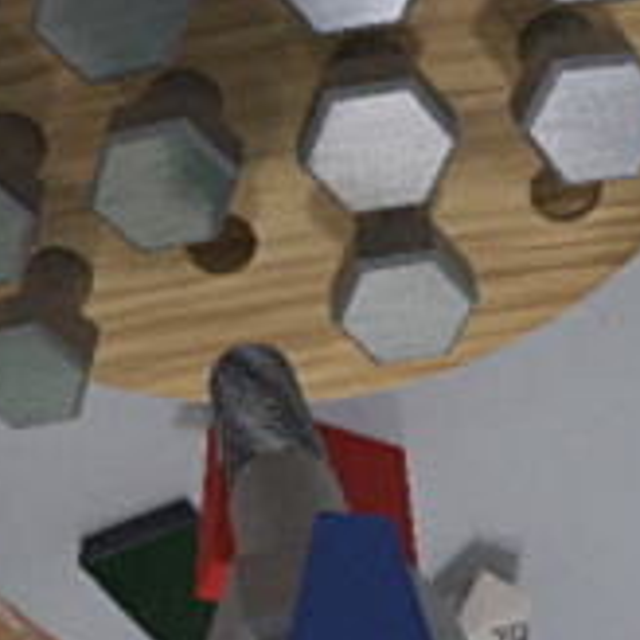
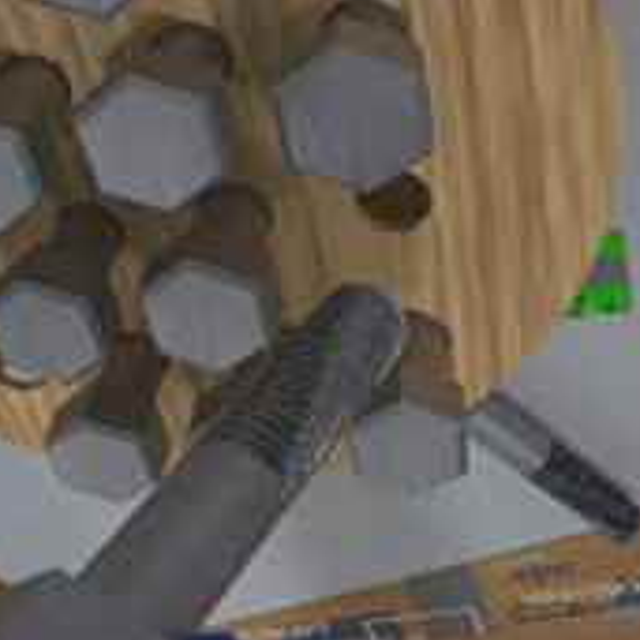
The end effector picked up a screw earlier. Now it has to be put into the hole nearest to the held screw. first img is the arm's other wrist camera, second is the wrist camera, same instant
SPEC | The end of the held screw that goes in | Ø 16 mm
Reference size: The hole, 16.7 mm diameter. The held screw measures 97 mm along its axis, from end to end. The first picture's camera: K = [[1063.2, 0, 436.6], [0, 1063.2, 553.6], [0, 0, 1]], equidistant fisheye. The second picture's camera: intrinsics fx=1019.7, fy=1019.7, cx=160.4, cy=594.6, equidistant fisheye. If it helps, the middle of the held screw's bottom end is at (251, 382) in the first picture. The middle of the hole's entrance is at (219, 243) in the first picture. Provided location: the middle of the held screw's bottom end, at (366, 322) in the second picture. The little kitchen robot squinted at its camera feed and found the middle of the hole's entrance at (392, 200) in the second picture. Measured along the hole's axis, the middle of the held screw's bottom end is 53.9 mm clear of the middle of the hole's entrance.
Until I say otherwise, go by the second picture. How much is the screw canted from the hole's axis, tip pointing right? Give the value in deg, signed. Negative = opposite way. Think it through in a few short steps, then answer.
Tip at (366, 322)
50 mm back along its center line: (227, 494)
If it were straight, that would be at (339, 555)
The difference has a component of 117.5 px left
At about 7.47 px/mm, that's 117.5 / 7.47 = 15.7 mm
Its rear end leans asin(15.7 / 50) = 18° that way, so its tip points right
Final answer: 18

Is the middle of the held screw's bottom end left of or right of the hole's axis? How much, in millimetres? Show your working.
Tip at (366, 322), hole at (392, 200)
Gap along the axis ≈ 53.9 mm
Pushed straight in, it lands at (380, 163)
Its miss has a component of 14.9 px left
Scale that way ≈ 4.78 px/mm
Offset = 14.9 / 4.78 = 3.1 mm
Final answer: Left, 3.1 mm

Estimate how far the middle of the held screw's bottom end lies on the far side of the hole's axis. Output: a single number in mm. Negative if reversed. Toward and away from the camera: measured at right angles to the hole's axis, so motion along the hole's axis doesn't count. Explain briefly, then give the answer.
The second picture: tip at (366, 322), hole at (392, 200)
The first picture: tip at (251, 382), hole at (219, 243)
Let g be the gap along the axis, d the offset away from the second picture's camera, and s the offset to the right in the second picture
s ≈ -3.1 mm
In the second picture it looks 20.8 mm out along the axis: 0.53 g + 0.85 d + 0.01 s = 20.8
In the first picture it looks 8.4 mm across the axis (right is positive): -0.99 d + 0.13 s = 8.4
Solving: g = 53.6 mm, d = -8.9 mm
Final answer: -8.9

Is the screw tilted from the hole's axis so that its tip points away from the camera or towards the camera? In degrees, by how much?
Away, 8 deg
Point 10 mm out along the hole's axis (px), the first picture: (217, 267)
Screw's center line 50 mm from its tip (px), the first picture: (285, 504)
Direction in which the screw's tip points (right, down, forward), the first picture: [-0.25, -0.48, 0.84]
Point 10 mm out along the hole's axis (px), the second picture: (391, 225)
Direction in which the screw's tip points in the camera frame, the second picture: [0.51, -0.64, 0.57]
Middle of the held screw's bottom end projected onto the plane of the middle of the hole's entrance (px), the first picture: (259, 231)

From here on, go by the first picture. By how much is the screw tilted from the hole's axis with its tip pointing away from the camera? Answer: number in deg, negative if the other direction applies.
19

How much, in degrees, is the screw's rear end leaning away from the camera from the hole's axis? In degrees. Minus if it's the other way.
-19
